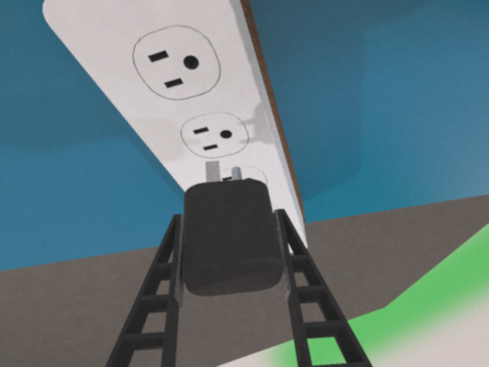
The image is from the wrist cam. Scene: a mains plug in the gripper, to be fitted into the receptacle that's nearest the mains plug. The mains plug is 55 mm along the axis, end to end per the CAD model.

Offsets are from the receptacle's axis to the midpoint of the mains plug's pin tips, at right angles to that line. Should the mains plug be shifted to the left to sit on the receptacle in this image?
Yes
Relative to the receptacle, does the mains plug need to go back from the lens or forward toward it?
Forward toward the lens, 2.9 mm.
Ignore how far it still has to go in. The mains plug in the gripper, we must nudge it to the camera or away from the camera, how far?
To the camera, 2.9 mm.
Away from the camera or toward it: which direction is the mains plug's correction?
Toward the camera.
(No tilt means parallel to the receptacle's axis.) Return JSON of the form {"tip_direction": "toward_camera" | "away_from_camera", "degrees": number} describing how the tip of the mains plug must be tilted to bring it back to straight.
{"tip_direction": "toward_camera", "degrees": 4}
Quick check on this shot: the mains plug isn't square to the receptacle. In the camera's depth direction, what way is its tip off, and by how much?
Away from the camera, 4°
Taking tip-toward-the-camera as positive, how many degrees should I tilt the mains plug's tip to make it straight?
4 degrees
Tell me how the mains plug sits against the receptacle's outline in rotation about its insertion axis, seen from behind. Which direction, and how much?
Clockwise, 18 degrees
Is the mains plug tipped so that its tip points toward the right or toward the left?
Its tip points toward the left.
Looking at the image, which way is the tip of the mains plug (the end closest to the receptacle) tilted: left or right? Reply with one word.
left
